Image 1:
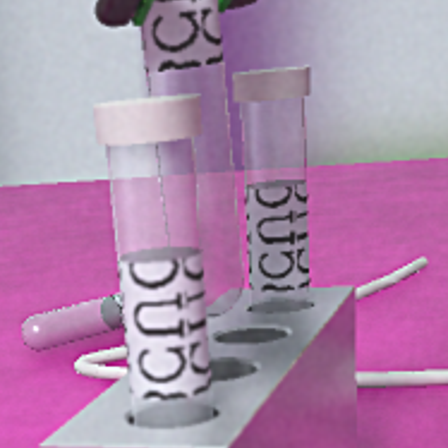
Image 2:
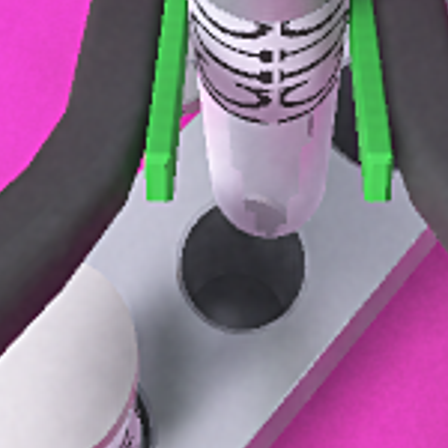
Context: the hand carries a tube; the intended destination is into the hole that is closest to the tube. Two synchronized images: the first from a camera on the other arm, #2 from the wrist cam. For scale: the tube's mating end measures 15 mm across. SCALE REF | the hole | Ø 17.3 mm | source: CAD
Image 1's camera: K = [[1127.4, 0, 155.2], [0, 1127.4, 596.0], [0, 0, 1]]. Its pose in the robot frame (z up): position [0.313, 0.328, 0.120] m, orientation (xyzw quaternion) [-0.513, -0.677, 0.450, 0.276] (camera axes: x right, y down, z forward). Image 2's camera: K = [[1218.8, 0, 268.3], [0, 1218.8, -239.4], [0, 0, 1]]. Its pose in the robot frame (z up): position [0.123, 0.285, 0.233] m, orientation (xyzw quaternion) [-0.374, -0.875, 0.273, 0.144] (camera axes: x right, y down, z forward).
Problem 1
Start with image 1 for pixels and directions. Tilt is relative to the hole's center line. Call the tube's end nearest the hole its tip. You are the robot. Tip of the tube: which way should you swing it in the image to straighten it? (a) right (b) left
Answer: b
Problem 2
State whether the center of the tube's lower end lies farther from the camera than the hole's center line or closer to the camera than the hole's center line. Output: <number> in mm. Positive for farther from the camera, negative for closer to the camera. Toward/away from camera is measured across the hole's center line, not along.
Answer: 7
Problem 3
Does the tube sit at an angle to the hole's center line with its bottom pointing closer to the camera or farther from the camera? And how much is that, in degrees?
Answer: 1 degree farther
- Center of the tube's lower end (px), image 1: (212, 315)
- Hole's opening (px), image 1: (216, 369)
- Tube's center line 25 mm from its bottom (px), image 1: (198, 193)
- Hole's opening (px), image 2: (243, 261)
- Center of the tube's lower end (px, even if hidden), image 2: (268, 192)
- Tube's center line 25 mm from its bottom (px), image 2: (268, 129)
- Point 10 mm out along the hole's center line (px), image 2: (245, 242)
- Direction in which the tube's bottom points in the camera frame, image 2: [0.00, 0.58, 0.81]
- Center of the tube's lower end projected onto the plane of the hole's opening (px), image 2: (265, 212)
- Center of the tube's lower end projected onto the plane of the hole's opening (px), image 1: (215, 360)
